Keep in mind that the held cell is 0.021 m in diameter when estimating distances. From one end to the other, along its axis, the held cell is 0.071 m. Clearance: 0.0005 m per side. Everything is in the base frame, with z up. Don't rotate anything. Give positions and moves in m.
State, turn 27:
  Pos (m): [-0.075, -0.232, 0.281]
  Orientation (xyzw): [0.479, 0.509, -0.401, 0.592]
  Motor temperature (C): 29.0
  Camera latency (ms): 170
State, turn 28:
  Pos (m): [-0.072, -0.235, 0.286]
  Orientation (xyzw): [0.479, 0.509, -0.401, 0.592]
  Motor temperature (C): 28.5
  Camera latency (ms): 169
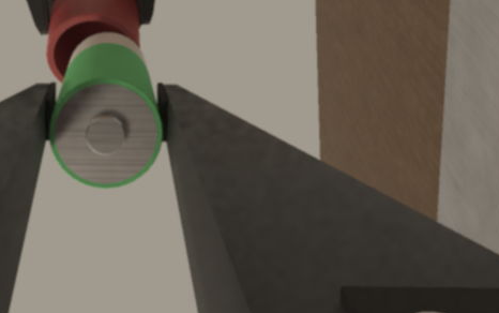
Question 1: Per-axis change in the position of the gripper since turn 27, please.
[0.003, -0.003, 0.005]
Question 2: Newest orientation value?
[0.479, 0.509, -0.401, 0.592]
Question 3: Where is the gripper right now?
[-0.072, -0.235, 0.286]
